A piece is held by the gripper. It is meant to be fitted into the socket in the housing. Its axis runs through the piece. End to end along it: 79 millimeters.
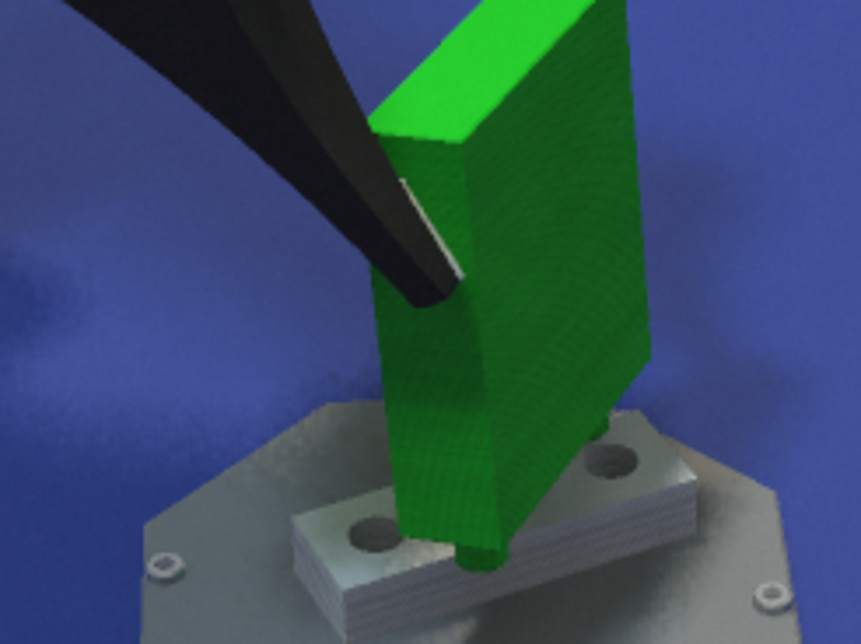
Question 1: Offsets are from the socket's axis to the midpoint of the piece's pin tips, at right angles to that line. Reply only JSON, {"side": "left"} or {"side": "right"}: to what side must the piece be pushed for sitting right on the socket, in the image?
{"side": "left"}

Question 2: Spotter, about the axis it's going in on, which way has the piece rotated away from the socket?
Counterclockwise

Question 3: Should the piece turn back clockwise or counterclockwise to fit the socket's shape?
clockwise

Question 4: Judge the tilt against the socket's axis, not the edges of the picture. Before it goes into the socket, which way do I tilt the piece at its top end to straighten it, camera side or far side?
Camera side

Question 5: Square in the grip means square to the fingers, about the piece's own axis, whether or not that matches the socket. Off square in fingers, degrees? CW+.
+6°

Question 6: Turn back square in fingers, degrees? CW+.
-6°

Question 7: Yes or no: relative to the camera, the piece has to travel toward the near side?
No

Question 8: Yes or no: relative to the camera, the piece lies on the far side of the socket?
No

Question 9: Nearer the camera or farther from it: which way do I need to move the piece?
Farther from it.

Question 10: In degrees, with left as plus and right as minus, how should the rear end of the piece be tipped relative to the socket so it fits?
-3°
